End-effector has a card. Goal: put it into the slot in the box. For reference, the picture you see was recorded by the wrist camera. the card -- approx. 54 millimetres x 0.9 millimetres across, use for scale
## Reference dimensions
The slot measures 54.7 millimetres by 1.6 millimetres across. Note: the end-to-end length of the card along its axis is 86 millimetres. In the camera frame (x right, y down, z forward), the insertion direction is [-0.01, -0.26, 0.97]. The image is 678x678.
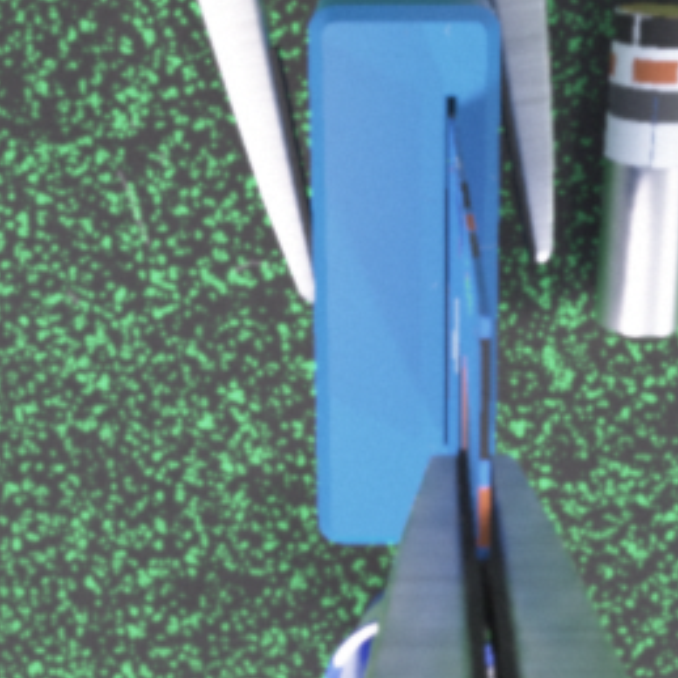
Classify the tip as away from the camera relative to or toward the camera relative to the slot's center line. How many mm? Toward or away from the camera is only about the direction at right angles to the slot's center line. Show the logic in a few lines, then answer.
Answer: Tip at (451, 291), slot at (450, 276)
Gap along the axis ≈ 2.5 mm
Pushed straight in, it lands at (450, 286)
Its miss has a component of 10.0 px away from the camera
Scale that way ≈ 6.34 px/mm
Offset = 10.0 / 6.34 = 1.6 mm
Final answer: Away, 1.6 mm

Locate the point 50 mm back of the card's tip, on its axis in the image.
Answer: (465, 432)

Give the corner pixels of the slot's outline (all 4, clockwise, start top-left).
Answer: (446, 101), (456, 101), (455, 439), (444, 439)

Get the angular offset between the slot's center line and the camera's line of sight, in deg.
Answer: 18°

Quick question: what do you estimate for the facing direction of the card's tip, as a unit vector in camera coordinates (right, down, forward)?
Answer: [0.00, -0.26, 0.97]

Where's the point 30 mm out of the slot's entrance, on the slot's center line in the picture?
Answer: (458, 348)

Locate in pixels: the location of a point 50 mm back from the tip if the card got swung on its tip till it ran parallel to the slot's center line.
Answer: (466, 432)

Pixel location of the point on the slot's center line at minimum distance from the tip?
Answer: (451, 281)
